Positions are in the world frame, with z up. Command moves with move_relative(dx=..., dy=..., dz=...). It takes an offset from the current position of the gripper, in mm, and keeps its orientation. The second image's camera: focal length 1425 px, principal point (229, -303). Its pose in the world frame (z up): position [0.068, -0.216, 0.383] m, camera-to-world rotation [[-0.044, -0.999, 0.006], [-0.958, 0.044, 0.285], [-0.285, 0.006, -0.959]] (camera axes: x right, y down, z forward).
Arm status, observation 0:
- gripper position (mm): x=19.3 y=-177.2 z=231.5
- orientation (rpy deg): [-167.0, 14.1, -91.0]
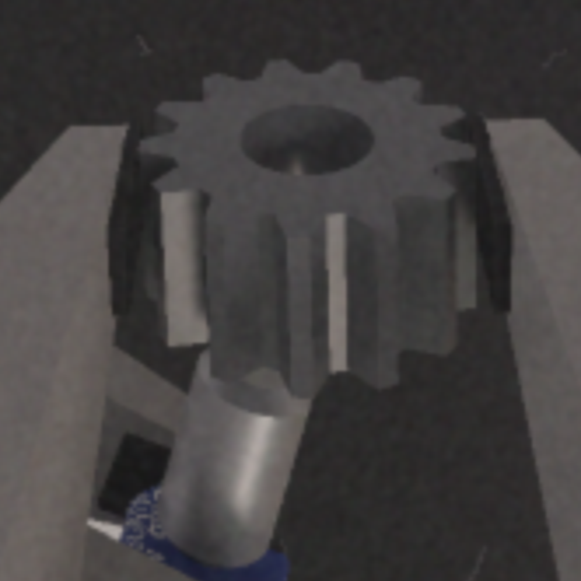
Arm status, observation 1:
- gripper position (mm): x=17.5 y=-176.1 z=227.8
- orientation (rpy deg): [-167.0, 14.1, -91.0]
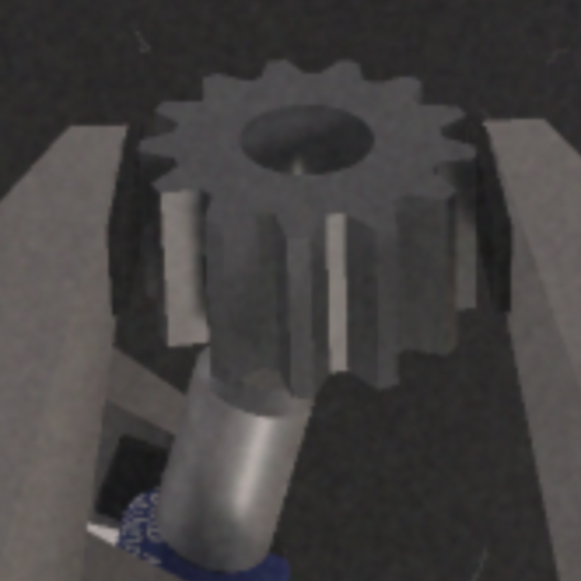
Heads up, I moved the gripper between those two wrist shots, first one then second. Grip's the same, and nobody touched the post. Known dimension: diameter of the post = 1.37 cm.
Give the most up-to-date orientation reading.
[-167.0, 14.1, -91.0]
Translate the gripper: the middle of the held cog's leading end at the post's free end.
move_relative(dx=-9.2, dy=6.1, dz=0.5)
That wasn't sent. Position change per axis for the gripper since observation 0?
x=-1.8 y=1.1 z=-3.7
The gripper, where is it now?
x=17.5 y=-176.1 z=227.8
